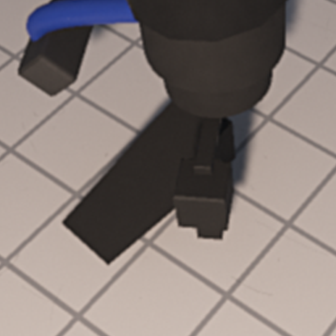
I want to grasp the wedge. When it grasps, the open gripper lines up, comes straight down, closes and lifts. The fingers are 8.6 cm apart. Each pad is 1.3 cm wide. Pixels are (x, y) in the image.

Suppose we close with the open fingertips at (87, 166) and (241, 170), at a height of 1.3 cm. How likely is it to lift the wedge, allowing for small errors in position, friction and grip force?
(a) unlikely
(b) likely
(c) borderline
c
